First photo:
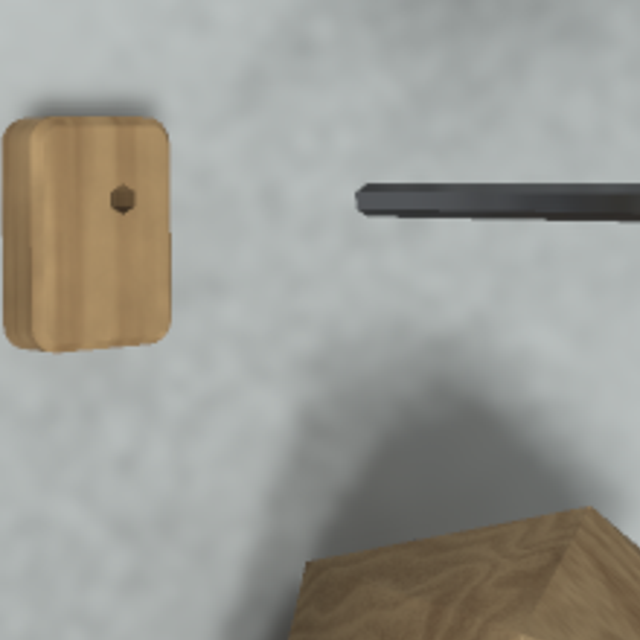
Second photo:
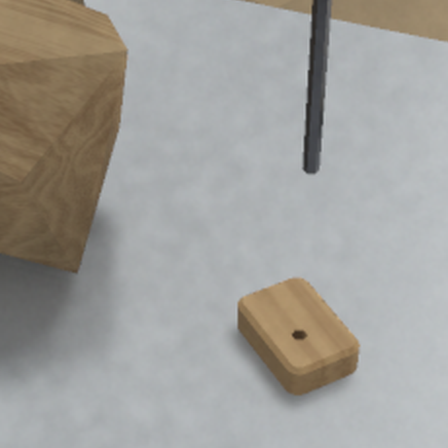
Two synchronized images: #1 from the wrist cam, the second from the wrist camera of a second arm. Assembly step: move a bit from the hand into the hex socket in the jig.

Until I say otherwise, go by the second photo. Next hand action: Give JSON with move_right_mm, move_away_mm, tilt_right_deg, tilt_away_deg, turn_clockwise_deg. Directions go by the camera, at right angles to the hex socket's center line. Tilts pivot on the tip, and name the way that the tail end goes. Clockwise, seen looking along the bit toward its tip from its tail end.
{"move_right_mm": 0.0, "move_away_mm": 0.1, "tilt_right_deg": 0, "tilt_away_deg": 0, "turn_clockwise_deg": 0}
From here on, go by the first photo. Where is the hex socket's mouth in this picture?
(122, 199)
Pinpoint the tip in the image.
(365, 200)
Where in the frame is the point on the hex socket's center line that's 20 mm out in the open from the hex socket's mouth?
(230, 199)
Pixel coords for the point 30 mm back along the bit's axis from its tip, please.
(603, 202)
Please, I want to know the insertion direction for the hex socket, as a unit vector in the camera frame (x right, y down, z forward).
[-0.70, 0.02, 0.71]
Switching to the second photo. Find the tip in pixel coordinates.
(310, 170)
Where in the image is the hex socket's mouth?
(299, 334)
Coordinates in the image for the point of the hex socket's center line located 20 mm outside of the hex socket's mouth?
(304, 261)
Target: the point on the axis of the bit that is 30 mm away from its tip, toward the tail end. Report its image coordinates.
(321, 16)
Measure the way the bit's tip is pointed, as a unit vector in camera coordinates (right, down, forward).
[-0.05, 0.63, 0.78]
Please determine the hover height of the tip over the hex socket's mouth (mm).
41.5 mm
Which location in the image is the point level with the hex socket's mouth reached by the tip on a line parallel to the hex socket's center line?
(299, 335)
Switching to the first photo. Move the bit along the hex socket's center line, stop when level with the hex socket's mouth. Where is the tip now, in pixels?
(123, 198)
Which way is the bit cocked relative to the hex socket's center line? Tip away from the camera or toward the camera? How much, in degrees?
0°
